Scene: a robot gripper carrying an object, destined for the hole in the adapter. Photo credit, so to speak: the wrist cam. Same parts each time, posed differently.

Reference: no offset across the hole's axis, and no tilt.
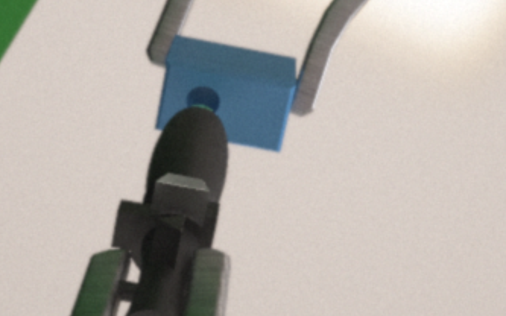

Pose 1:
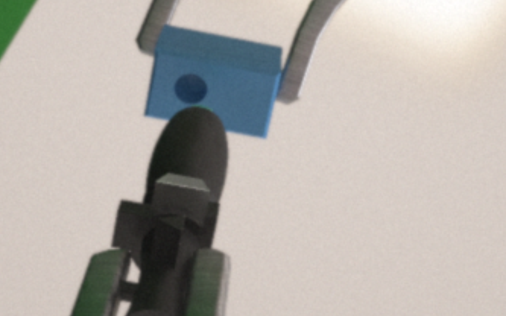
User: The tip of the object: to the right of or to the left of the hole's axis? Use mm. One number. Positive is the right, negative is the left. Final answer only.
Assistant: 3.4

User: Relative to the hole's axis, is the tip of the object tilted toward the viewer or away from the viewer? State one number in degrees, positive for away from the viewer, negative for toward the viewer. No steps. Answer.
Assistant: 0

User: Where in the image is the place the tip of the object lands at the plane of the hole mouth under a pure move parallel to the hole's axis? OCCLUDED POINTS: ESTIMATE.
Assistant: (205, 90)

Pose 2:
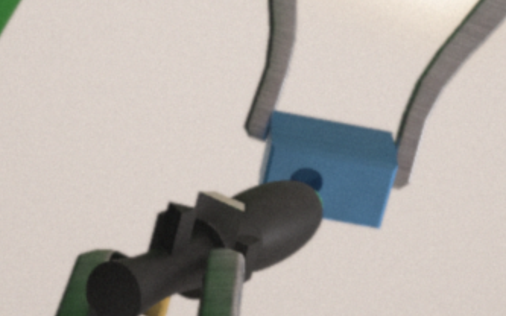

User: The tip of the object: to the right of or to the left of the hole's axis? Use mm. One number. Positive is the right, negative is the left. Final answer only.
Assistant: 0.4

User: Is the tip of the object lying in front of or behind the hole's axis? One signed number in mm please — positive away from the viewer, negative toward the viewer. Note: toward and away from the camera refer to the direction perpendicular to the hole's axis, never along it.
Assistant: -2.7

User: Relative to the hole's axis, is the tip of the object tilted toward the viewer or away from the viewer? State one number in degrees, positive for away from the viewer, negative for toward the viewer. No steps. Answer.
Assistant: 23

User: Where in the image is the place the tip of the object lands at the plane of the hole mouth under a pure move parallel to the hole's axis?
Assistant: (308, 172)
